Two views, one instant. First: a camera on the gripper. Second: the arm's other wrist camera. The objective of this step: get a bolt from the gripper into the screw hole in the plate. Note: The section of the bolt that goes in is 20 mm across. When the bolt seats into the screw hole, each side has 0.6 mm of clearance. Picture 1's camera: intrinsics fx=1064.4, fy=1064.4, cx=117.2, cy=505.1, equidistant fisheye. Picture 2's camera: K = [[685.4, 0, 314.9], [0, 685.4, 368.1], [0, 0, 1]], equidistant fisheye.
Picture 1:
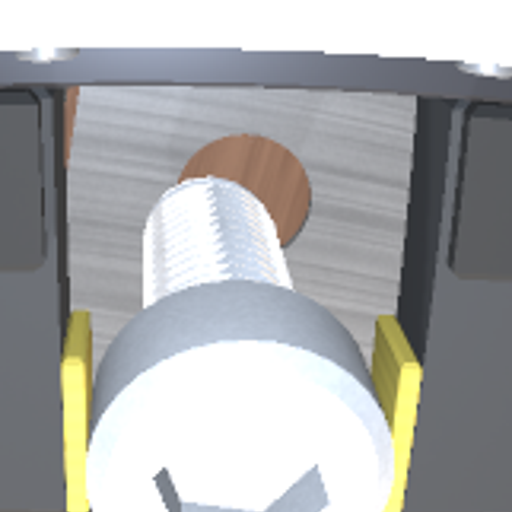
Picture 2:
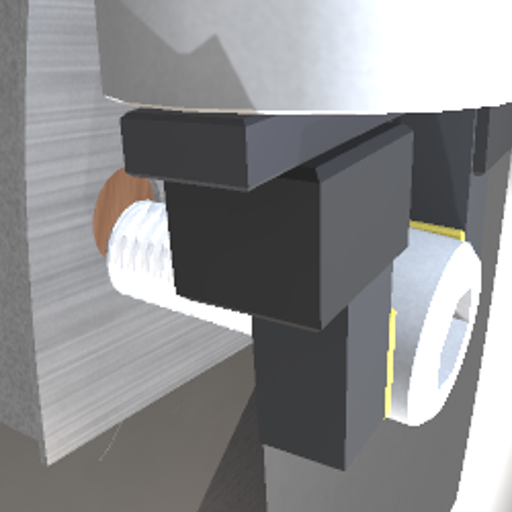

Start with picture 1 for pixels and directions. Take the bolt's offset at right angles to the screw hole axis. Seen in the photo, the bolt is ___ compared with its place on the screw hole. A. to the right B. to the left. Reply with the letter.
B

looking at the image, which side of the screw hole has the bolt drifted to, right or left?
left

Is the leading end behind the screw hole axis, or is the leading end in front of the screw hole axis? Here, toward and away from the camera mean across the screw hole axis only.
behind

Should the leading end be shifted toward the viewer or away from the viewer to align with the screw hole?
toward

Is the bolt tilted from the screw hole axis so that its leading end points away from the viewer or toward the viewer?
toward

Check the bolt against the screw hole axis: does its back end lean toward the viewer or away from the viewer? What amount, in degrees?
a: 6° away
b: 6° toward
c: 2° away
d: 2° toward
c
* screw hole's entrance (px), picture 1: (243, 199)
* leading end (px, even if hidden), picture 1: (208, 236)
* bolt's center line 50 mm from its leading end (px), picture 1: (232, 407)
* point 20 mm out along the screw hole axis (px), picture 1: (255, 244)
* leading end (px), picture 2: (136, 247)
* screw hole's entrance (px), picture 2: (128, 215)
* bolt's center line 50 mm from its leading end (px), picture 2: (367, 312)
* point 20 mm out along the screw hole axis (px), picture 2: (205, 230)
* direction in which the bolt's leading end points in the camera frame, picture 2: [-0.89, -0.30, 0.36]
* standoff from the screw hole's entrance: 6.6 mm
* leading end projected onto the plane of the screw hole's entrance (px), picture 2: (112, 241)
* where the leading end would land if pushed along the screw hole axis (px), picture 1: (206, 222)

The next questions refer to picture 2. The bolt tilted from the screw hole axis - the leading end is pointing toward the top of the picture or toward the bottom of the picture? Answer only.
up

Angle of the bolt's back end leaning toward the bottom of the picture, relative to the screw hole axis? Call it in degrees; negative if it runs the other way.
2
